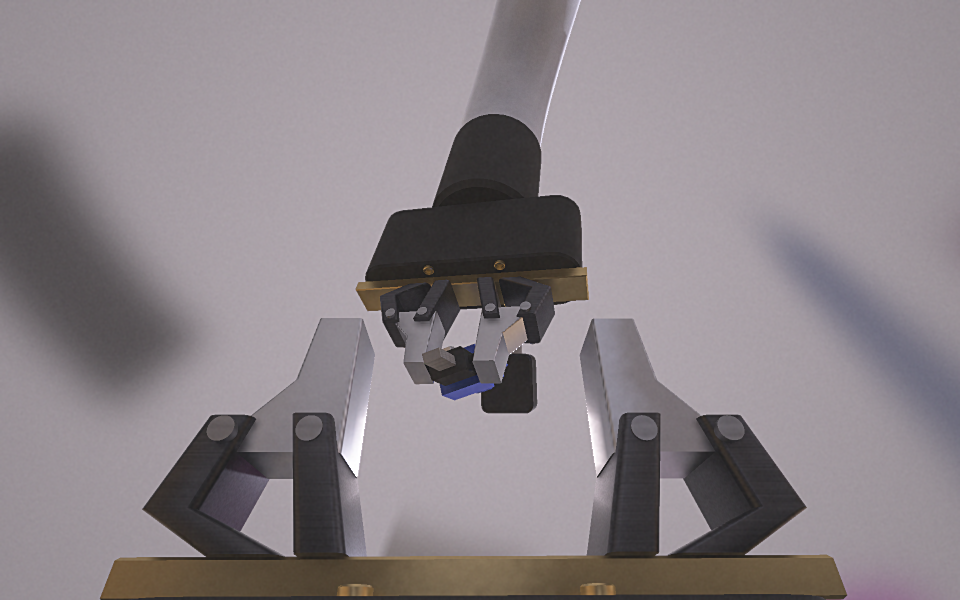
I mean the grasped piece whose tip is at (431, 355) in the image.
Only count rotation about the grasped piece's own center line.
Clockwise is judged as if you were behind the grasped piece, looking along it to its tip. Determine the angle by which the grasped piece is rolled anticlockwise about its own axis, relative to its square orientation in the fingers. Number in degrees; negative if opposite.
-17
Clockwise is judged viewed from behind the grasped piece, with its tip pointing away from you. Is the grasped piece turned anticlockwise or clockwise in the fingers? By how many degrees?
17 deg clockwise
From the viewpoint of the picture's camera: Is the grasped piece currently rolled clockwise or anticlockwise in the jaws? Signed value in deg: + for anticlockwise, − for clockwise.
17
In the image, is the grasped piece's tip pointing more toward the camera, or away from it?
Toward
